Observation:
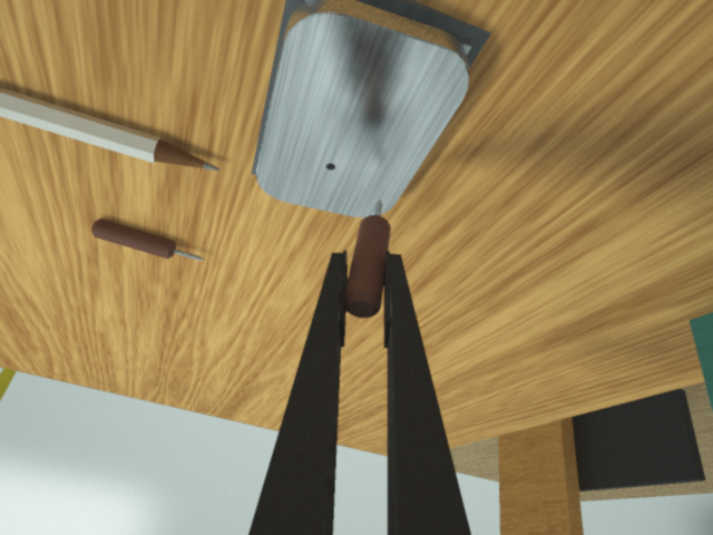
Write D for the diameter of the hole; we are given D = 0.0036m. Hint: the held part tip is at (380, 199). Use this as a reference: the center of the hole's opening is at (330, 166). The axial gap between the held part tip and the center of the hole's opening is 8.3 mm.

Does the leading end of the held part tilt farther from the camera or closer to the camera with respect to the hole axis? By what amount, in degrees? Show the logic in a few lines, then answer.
If it were straight, the held part would be seen about 52° from end-on
It's seen about 31° from end-on
Its rear end leans 52 - 31 = 21° closer to the camera, so its leading end points farther from the camera
Final answer: 21° farther

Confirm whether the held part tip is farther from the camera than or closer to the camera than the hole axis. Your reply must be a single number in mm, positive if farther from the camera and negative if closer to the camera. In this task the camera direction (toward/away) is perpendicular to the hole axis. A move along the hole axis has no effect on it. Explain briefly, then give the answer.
Leading end at (380, 199), hole at (330, 166)
Gap along the axis ≈ 8.3 mm
Pushed straight in, it lands at (380, 182)
Its miss has a component of 13.8 px farther from the camera
Scale that way ≈ 1.79 px/mm
Offset = 13.8 / 1.79 = 7.7 mm
Final answer: +7.7

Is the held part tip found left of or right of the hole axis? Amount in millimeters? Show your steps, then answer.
Leading end at (380, 199), hole at (330, 166)
Gap along the axis ≈ 8.3 mm
Pushed straight in, it lands at (380, 182)
Its miss has a component of 49.9 px right
Scale that way ≈ 2.67 px/mm
Offset = 49.9 / 2.67 = 18.7 mm
Final answer: 18.7 mm right

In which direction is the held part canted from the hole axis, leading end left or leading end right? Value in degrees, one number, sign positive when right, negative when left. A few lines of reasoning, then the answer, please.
Leading end at (380, 199)
50 mm back along its center line: (364, 287)
If it were straight, that would be at (379, 324)
The difference has a component of 18.2 px left
At about 3.27 px/mm, that's 18.2 / 3.27 = 5.6 mm
Its rear end leans asin(5.6 / 50) = 6° that way, so its leading end points right
Final answer: +6

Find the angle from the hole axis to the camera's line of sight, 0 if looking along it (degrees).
48
